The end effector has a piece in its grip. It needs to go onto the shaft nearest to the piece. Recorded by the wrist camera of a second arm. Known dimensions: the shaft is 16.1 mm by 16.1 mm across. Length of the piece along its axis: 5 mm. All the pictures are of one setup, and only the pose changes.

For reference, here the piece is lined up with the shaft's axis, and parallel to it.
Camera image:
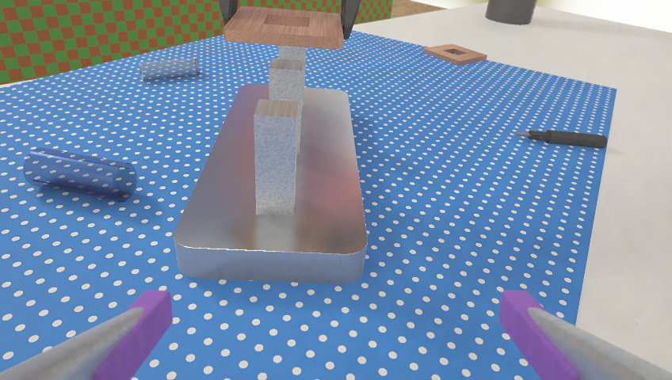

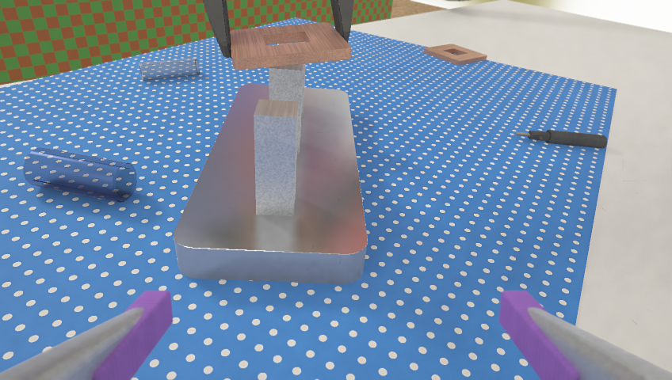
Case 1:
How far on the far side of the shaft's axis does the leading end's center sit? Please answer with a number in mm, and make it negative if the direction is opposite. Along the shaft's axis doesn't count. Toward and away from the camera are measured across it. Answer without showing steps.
-5

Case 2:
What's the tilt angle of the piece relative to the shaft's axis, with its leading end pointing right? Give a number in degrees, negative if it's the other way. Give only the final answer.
6
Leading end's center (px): (287, 49)
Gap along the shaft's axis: 9 mm

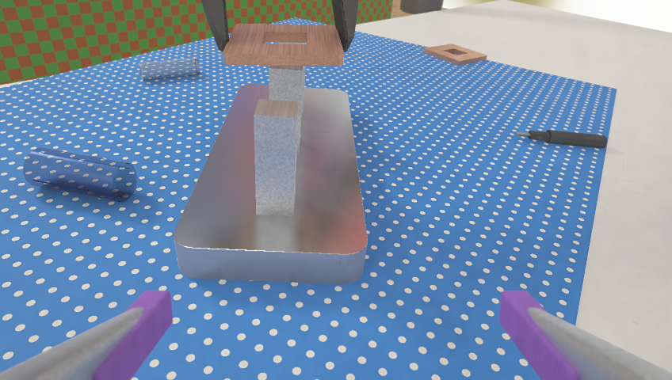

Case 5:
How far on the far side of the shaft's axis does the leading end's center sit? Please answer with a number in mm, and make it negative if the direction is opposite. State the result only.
-6

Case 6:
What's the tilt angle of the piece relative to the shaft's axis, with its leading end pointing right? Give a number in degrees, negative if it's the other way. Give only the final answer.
3

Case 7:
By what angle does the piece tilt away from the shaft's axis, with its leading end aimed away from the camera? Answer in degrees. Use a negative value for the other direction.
1
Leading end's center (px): (285, 48)
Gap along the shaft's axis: 9 mm

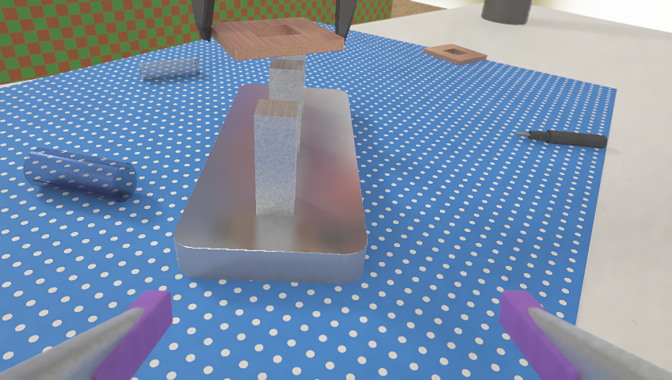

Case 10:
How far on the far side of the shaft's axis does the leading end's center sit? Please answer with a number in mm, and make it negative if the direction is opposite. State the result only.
-2

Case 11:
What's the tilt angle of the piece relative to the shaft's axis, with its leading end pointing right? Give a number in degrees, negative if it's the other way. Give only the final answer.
3

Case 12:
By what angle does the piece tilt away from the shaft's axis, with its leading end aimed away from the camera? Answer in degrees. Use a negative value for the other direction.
-1
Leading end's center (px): (274, 41)
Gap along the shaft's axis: 11 mm
